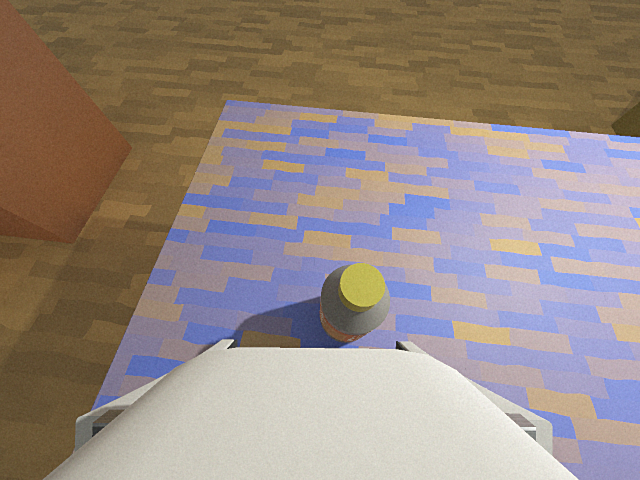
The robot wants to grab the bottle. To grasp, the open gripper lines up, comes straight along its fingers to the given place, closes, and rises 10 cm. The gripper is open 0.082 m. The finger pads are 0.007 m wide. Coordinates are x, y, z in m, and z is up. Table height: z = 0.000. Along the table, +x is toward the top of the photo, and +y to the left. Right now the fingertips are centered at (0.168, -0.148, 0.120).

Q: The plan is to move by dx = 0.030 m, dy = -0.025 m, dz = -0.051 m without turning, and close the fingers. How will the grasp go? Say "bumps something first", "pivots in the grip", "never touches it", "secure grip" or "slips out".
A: secure grip

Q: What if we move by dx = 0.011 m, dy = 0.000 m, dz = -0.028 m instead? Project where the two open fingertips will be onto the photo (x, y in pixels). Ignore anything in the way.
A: (252, 330) and (380, 331)

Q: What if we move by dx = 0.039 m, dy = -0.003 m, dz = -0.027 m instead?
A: (260, 286) and (380, 287)

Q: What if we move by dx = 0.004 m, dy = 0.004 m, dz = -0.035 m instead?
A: (246, 343) and (373, 344)

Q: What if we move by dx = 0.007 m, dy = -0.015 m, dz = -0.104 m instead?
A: (287, 346) and (378, 347)
